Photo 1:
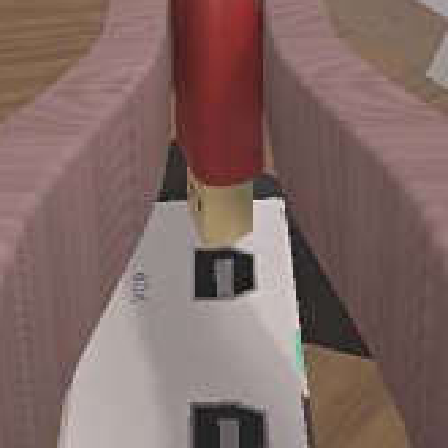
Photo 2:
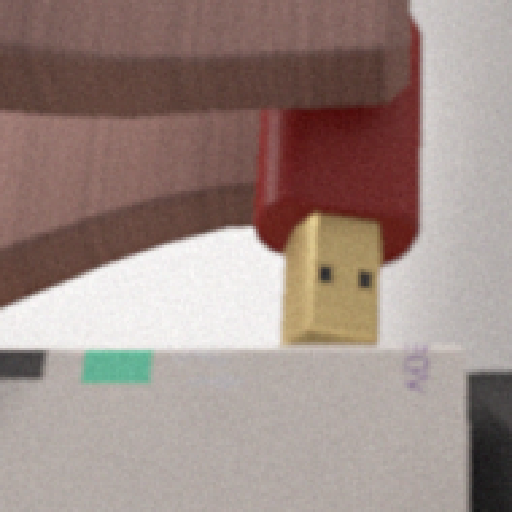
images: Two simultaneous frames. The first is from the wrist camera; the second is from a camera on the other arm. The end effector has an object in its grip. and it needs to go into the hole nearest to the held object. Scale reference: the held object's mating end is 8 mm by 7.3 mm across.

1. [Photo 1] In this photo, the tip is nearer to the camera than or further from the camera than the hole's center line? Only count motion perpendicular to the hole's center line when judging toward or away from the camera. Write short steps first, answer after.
Photo 1: tip at (221, 225), hole at (224, 272)
Photo 2: tip at (331, 353), hole at (279, 393)
Let g be the gap along the axis, d the offset away from photo 1's camera, and s the offset to the right in photo 1
s ≈ -0.2 mm
In photo 1 it looks 6.0 mm out along the axis: 0.73 g + 0.69 d = 6.0
In photo 2 it looks 4.3 mm across the axis (right is positive): 1.0 d - 0.1 s = 4.3
Solving: g = 4.2 mm, d = 4.3 mm
=> further
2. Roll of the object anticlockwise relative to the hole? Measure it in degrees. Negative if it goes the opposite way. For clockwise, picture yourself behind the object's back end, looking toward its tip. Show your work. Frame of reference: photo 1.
Across its tip, its midline runs from (197, 231) to (245, 218)
Matched to the hole, that would run from (196, 226) to (247, 224)
So it's rolled about 18° anticlockwise
=> +18
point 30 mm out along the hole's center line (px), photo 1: (218, 83)
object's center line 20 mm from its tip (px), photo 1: (218, 103)
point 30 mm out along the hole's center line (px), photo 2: (294, 115)
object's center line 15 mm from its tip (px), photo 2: (336, 210)
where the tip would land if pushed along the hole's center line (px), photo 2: (330, 394)
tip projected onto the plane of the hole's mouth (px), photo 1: (222, 249)
